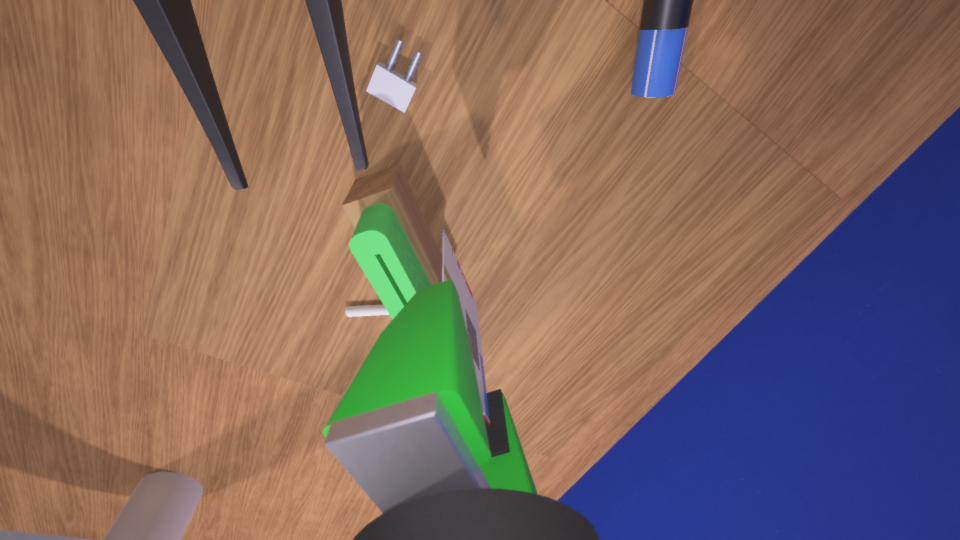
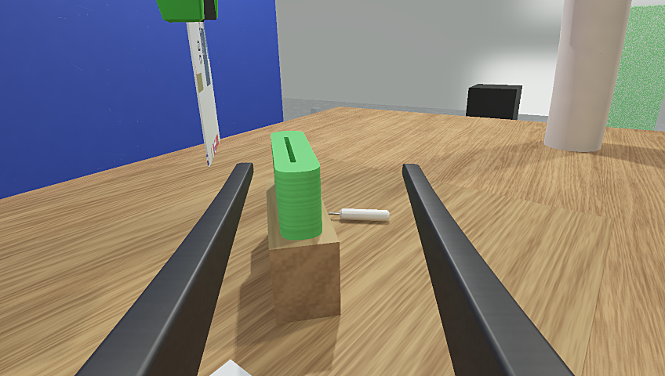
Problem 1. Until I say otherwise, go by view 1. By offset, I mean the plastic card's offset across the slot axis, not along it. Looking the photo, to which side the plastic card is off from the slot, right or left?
Right

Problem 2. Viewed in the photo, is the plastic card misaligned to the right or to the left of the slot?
Right

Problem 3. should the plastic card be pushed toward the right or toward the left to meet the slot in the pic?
toward the left

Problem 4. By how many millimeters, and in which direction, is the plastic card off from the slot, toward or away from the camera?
19.8 mm toward the camera

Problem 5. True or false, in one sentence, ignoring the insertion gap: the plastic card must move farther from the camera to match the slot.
True, it must move farther from the camera.

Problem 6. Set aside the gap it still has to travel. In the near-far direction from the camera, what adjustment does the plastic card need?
Move it farther from the camera.
